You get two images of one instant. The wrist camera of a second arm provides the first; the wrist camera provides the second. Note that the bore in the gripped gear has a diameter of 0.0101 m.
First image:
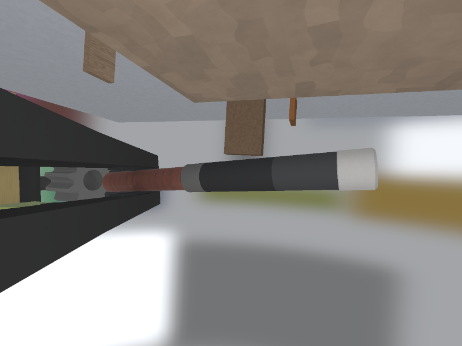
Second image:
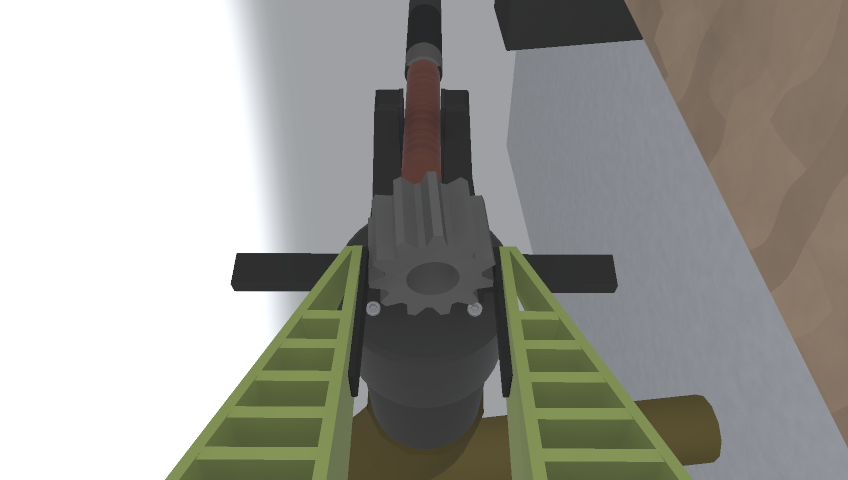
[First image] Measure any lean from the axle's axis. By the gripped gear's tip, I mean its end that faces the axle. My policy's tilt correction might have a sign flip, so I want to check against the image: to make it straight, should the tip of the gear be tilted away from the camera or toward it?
The tip should be tilted toward the camera.
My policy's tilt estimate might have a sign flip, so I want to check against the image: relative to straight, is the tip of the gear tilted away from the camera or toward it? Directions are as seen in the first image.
The tip is tilted away from the camera.
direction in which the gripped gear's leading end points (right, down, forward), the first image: [0.92, 0.02, -0.39]
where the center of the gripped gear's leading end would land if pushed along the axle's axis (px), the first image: (111, 179)
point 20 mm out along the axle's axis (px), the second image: (419, 237)
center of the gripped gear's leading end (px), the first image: (93, 180)
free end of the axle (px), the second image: (421, 175)
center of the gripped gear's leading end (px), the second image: (426, 215)
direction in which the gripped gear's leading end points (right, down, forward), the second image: [-0.07, -0.76, 0.65]
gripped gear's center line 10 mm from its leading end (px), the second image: (430, 252)
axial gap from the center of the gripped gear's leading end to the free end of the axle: 13 mm
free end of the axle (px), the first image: (111, 182)
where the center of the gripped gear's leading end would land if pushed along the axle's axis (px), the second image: (427, 175)
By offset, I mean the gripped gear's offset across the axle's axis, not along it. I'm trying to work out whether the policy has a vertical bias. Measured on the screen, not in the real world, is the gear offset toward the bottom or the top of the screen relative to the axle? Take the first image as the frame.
Top
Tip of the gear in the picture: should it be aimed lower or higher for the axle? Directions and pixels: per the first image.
higher
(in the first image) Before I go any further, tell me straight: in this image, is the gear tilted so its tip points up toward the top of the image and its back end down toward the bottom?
No
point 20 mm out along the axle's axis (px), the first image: (85, 183)
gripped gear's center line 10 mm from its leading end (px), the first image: (79, 179)
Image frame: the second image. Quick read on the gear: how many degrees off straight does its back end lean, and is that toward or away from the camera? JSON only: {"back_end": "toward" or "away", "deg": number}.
{"back_end": "away", "deg": 4.8}
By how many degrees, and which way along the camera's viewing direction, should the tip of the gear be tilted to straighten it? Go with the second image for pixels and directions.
4.8° away from the camera
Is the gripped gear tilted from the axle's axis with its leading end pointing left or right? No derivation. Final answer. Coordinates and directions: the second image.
left
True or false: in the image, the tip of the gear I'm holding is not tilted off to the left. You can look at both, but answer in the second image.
False
